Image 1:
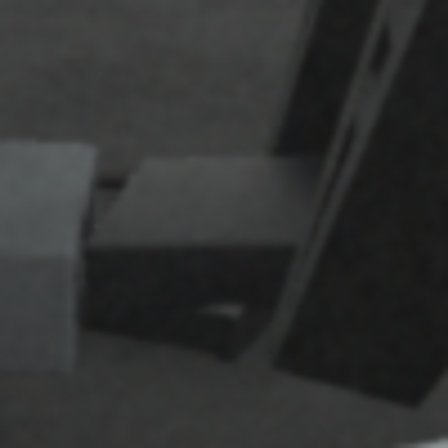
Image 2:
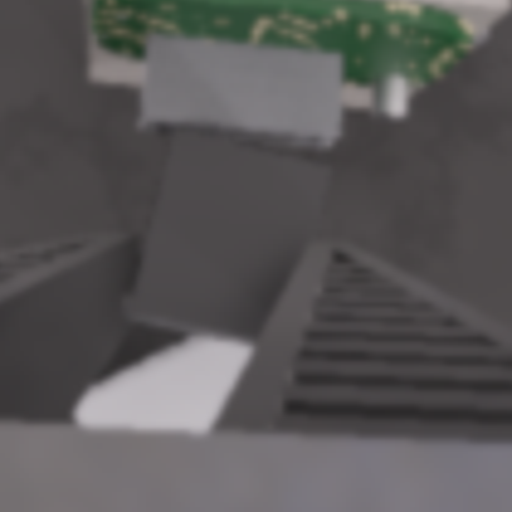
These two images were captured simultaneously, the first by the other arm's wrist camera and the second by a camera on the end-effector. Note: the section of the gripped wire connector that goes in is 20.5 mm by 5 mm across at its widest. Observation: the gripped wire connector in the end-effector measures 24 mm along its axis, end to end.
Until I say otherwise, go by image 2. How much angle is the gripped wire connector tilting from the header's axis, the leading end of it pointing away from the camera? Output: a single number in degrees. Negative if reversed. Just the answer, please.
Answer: 8
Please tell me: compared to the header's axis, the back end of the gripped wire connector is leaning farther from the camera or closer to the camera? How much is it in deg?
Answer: Closer, 8°
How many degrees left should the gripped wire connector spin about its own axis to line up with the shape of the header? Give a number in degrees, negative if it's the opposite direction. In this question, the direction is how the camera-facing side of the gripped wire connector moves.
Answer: 1
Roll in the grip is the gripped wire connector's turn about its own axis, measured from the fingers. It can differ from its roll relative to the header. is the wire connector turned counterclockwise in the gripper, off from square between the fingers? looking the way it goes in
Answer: no
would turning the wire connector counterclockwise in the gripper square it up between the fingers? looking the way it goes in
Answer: yes
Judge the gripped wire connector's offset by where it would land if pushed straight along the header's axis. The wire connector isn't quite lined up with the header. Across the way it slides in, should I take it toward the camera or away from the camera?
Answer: away
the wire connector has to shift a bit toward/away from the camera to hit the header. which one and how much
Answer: away, 1.2 mm
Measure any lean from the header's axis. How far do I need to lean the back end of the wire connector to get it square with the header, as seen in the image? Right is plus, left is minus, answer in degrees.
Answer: 8°
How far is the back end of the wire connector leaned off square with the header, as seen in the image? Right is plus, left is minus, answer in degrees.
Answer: -8°
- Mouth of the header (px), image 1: [84, 254]
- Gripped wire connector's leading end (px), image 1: [116, 230]
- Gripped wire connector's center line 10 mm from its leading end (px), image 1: [249, 228]
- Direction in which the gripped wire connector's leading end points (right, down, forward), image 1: [-0.99, 0.01, 0.16]
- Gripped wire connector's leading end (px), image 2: [251, 150]
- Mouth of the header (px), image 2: [237, 133]
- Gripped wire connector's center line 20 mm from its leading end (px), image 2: [216, 302]
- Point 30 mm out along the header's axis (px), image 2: [220, 371]
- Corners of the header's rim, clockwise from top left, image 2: [156, 122], [321, 137], [314, 144], [155, 130]
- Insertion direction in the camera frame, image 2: [0.06, -0.99, 0.15]
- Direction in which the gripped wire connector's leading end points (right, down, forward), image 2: [0.19, -0.93, 0.30]
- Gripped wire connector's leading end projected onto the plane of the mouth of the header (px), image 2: [252, 133]
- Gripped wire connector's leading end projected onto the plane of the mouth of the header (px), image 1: [86, 229]
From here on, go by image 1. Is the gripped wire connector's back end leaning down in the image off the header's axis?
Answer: No
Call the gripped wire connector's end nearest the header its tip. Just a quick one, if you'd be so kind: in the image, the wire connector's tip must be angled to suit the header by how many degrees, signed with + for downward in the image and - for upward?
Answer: -4°
